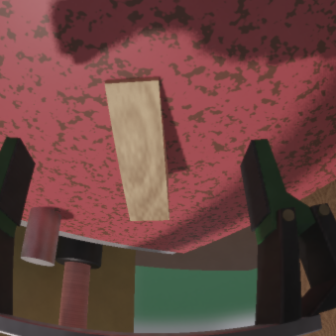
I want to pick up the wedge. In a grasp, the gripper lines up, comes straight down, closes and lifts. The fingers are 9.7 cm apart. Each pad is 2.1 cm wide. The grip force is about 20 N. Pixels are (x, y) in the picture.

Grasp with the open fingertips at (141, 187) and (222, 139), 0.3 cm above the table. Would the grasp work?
No
